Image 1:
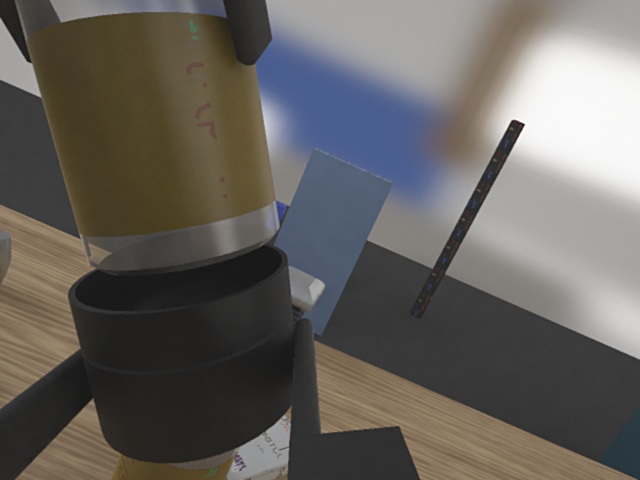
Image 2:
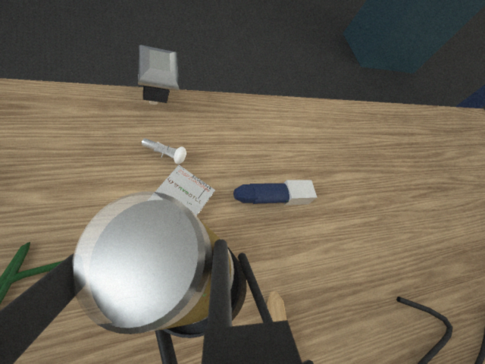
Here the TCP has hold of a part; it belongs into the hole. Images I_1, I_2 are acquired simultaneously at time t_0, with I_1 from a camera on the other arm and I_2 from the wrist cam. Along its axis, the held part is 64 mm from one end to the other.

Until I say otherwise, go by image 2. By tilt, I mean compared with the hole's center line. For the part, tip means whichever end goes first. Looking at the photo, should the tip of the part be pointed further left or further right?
It should be pointed further left.

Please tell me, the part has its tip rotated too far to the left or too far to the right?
Too far to the right.

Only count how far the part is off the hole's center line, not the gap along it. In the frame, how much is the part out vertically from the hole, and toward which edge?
4.2 mm, toward the top edge

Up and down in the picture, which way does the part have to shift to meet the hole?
Down
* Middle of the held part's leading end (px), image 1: [190, 245]
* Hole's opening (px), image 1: [184, 268]
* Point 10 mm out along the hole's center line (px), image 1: [178, 232]
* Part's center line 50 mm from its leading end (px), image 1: [148, 46]
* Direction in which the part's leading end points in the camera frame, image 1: [0.12, 0.96, 0.26]
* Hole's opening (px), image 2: [191, 282]
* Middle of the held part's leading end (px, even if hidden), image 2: [188, 273]
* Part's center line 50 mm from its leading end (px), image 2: [150, 261]
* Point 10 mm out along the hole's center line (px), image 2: [186, 280]
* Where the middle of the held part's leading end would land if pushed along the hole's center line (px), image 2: [190, 274]
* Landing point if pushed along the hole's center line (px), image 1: [193, 263]

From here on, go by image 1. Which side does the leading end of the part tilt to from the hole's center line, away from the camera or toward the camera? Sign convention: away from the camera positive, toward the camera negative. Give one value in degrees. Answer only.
-1

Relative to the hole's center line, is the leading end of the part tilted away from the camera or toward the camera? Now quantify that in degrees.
Toward, 1°
